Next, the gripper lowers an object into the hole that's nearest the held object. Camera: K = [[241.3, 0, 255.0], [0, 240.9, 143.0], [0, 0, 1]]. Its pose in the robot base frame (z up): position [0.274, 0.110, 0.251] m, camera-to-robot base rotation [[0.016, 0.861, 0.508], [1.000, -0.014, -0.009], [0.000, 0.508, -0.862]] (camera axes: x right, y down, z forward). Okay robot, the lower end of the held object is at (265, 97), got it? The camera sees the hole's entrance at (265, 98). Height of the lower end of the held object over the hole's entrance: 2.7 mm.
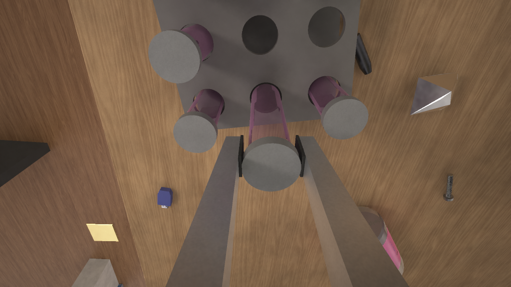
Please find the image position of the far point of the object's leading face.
(267, 109)

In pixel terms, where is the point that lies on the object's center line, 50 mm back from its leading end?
(268, 128)

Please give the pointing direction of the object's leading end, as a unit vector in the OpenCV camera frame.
[0.01, -0.51, 0.86]

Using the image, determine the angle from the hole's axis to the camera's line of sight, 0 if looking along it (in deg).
20°

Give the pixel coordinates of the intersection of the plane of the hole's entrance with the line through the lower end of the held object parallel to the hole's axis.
(265, 96)

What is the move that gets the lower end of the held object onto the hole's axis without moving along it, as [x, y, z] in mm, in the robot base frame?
[1.6, 0.2, 0.0]

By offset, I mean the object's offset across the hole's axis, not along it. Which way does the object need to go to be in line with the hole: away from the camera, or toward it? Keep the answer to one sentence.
It needs to go away from the camera.

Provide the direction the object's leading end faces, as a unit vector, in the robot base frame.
[0.00, 0.01, -1.00]

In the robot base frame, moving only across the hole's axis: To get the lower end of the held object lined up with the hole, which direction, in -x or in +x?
+x

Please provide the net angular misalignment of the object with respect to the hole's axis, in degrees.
1°
